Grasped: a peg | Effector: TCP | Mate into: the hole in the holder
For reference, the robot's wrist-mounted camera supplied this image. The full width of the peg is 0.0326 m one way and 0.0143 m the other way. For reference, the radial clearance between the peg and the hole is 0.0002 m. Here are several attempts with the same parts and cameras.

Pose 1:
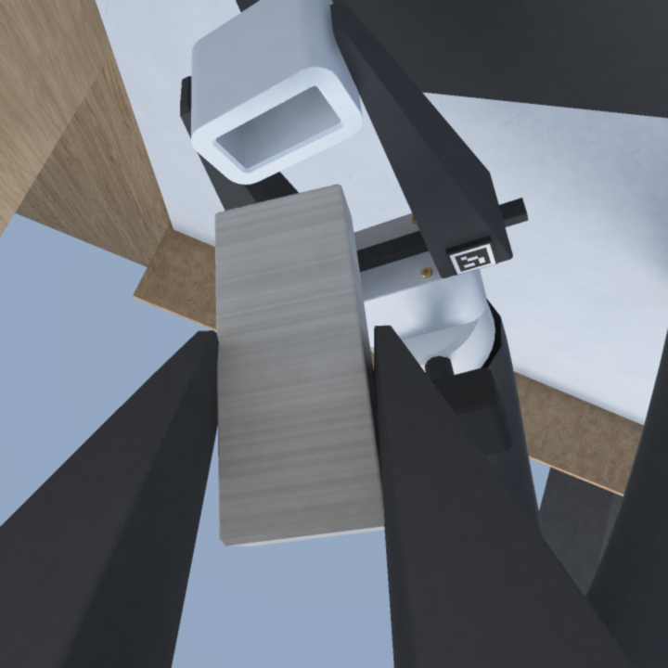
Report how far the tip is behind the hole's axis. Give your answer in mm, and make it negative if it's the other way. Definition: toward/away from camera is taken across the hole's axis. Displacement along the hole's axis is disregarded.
0

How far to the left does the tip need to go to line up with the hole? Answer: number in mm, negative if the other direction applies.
0

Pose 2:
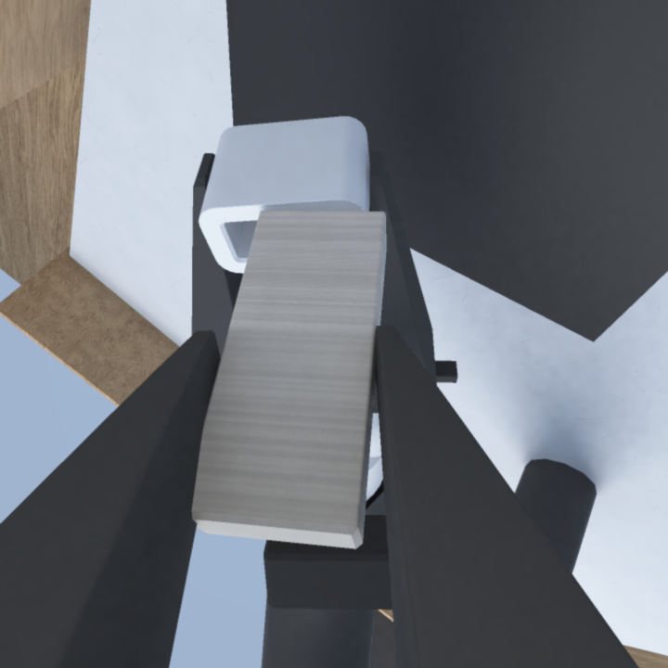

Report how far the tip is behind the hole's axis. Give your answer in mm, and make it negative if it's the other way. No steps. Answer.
-8

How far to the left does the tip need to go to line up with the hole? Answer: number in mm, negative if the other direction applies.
10

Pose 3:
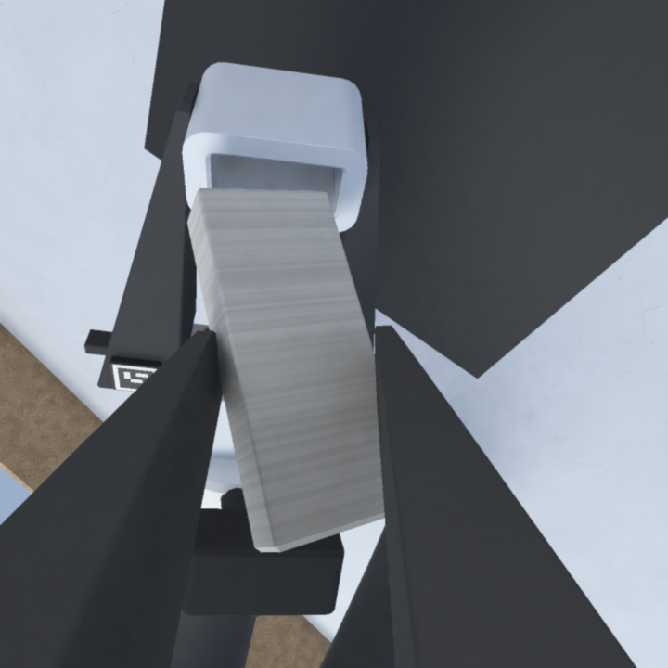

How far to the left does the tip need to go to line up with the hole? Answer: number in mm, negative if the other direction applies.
-4

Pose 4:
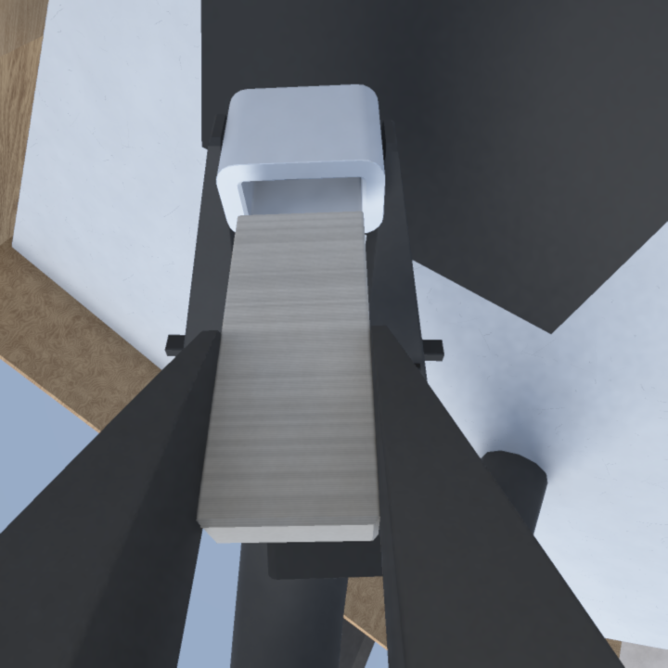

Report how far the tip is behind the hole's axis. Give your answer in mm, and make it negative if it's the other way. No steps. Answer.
0

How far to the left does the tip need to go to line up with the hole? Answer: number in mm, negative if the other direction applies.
0

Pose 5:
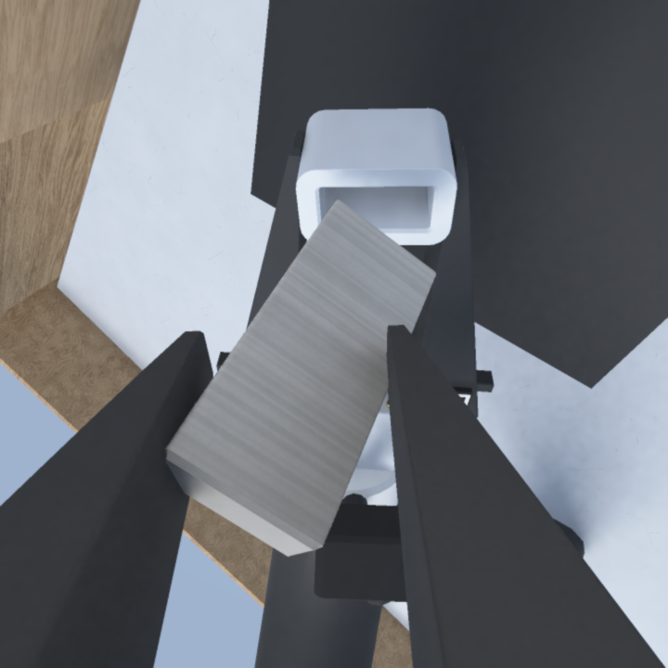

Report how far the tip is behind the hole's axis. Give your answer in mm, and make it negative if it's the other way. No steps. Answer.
0

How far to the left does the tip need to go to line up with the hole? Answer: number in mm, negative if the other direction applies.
0

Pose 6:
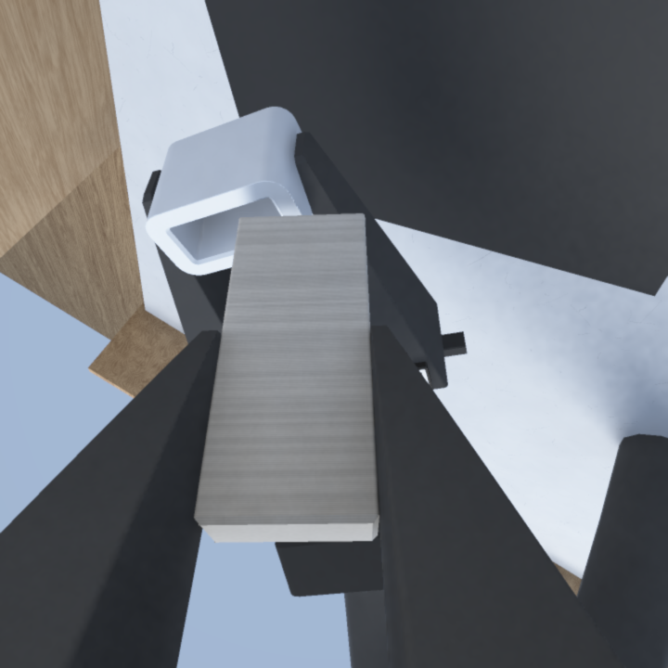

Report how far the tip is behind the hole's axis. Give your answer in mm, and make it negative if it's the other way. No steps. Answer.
-12

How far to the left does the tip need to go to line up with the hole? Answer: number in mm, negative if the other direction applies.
20

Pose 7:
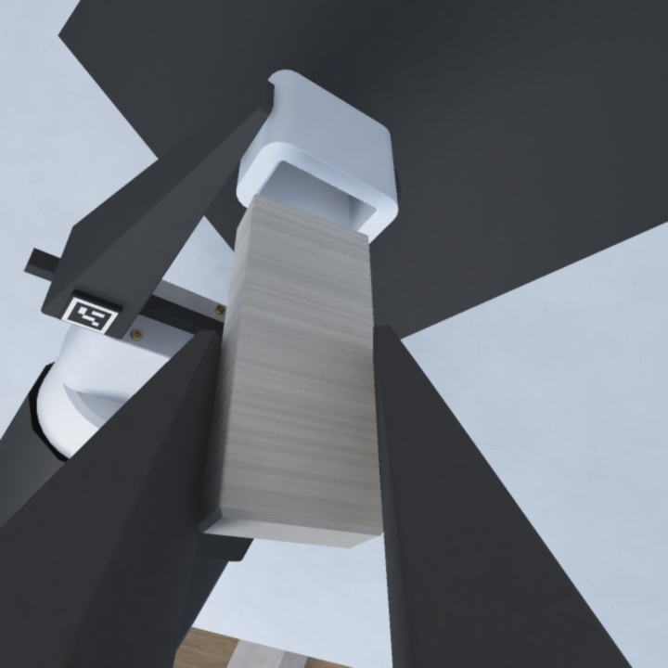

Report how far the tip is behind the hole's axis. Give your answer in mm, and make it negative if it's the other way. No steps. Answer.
-6

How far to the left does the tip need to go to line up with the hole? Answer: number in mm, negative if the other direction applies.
-4

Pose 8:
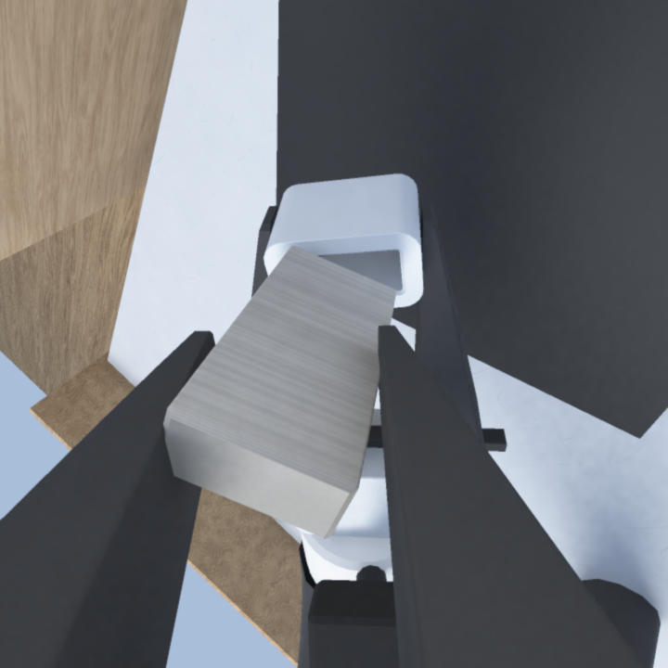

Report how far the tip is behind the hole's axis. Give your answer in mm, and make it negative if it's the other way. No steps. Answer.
1

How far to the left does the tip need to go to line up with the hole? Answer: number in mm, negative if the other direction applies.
-2
